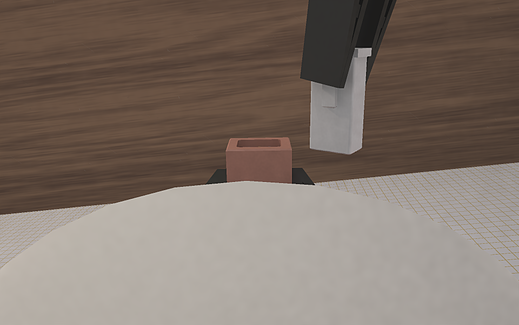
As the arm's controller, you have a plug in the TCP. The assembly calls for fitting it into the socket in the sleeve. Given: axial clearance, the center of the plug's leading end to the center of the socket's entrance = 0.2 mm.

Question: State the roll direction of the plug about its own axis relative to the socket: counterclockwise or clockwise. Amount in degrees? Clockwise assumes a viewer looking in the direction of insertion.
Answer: clockwise, 33°
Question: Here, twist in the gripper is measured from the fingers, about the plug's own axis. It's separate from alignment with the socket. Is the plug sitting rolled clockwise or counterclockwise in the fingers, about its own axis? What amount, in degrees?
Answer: clockwise, 1°
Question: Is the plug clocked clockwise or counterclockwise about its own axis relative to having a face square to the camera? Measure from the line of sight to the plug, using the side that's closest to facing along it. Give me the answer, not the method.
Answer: clockwise
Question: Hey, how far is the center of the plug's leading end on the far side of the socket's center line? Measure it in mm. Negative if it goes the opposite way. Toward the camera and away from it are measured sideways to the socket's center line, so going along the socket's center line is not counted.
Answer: -7
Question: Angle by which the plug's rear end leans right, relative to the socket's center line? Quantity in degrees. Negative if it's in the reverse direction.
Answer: 1
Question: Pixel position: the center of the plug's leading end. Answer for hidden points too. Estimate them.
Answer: (335,148)
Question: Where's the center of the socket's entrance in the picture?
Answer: (259,143)
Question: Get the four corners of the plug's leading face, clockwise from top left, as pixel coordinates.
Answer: (308,149), (322,142), (362,148), (350,155)
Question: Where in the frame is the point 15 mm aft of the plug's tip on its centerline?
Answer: (337,92)
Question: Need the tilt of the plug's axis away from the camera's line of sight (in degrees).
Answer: 76°
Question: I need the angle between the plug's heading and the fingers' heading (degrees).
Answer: 12°
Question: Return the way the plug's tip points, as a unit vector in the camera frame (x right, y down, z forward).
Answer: [0.01, 0.96, 0.27]
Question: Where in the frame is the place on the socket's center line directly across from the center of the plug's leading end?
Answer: (259,142)
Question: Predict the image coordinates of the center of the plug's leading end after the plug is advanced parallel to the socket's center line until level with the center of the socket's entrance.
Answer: (335,149)
